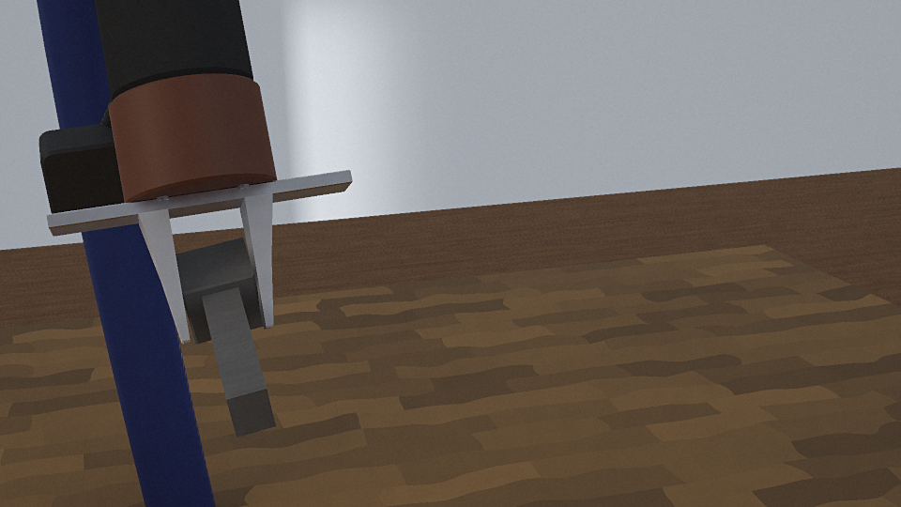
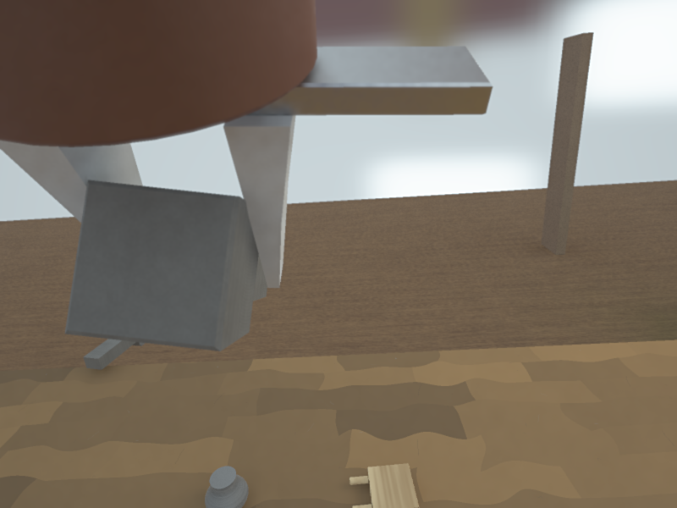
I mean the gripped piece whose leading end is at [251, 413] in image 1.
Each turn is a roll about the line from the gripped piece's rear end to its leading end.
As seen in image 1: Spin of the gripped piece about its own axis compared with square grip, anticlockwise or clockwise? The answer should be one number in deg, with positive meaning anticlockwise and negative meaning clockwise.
6

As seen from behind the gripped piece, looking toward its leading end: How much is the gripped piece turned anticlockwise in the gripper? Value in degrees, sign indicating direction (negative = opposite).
-6

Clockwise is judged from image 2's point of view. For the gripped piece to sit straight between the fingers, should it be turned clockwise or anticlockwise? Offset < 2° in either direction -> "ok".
Anticlockwise

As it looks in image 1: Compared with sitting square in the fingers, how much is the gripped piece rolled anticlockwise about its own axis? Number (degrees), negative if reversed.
6
